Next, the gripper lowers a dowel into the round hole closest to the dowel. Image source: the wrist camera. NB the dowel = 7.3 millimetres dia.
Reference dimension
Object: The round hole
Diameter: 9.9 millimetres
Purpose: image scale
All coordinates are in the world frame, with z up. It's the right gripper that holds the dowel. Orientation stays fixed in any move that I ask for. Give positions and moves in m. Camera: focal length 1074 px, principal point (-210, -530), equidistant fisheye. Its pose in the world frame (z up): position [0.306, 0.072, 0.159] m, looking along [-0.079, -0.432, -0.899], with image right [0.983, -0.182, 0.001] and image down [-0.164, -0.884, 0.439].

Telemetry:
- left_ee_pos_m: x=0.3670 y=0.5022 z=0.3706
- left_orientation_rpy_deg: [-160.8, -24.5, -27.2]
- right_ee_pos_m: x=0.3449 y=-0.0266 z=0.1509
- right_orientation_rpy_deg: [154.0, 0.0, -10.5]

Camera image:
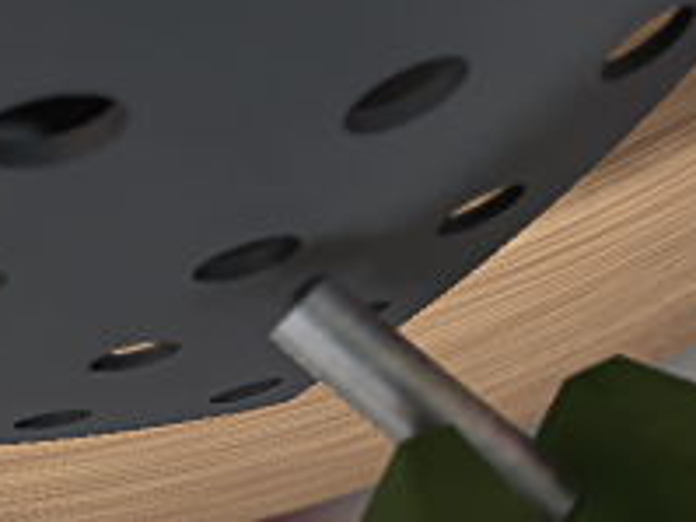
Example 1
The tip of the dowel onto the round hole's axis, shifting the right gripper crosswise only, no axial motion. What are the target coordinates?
x=0.3422 y=-0.0267 z=0.1509
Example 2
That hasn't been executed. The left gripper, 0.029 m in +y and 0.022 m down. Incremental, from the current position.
x=0.0000 y=0.0290 z=-0.0220
